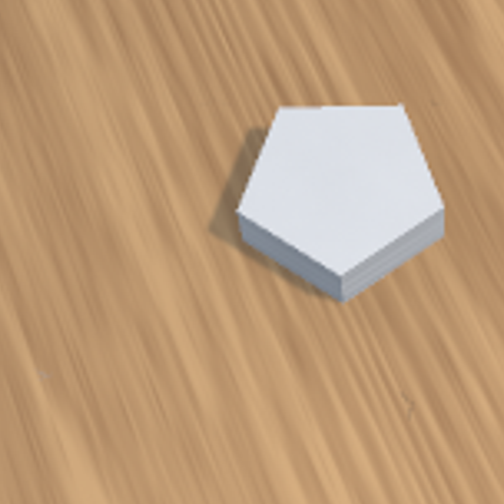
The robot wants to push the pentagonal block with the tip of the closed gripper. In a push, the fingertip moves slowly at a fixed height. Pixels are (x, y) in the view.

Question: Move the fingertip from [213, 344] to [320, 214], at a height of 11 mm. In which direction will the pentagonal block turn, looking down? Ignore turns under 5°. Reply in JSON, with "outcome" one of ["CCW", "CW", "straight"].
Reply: {"outcome": "straight"}
